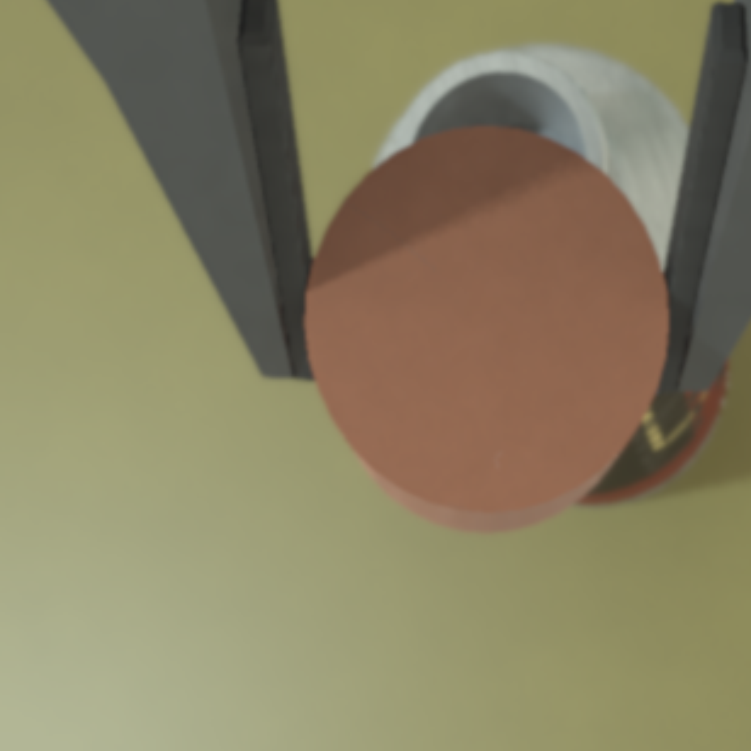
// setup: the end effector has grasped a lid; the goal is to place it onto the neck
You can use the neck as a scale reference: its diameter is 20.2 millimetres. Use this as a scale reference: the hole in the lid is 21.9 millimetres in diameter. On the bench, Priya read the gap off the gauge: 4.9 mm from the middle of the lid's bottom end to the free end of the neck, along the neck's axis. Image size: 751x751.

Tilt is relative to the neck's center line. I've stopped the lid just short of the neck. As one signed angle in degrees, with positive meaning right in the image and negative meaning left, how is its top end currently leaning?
11°
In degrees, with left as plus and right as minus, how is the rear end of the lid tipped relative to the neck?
-11°
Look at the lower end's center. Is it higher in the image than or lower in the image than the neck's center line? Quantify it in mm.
lower, 18.9 mm
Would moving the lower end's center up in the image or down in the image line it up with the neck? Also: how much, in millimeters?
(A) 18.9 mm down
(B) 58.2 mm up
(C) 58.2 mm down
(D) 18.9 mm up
D
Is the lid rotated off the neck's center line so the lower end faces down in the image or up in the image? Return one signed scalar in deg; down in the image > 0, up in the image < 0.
-2
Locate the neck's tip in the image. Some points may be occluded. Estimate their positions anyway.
(495, 170)
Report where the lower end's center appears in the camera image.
(485, 377)
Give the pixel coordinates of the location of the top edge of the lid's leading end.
(485, 214)
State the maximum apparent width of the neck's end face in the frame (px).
231 px
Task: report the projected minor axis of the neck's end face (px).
207 px
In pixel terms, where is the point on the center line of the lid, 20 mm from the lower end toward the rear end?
(487, 327)
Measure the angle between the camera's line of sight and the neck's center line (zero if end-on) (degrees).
22 degrees
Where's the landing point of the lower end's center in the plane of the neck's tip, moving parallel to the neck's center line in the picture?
(496, 389)
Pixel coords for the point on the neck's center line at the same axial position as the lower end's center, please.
(485, 149)
